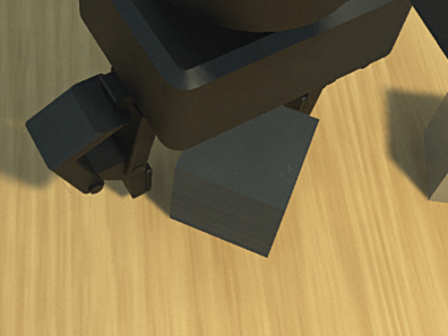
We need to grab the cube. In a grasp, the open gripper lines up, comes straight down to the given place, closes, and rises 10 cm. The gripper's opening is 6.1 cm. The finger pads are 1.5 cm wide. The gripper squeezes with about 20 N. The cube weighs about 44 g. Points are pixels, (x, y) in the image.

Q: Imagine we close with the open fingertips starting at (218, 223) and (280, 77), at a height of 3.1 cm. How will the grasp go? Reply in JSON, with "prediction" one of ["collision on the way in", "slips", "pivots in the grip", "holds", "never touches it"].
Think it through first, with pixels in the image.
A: Way in: clear.
The fingers overlap it by 0.5 cm from their tips.
Width at the pads: 3.5 cm
Once gripped, the pads press on it head-on.
Weight: about 44 g
Center of mass: (241, 170), 0.1 cm horizontally from the middle of where it's gripped
The pads can hold that.
Answer: {"prediction": "holds"}
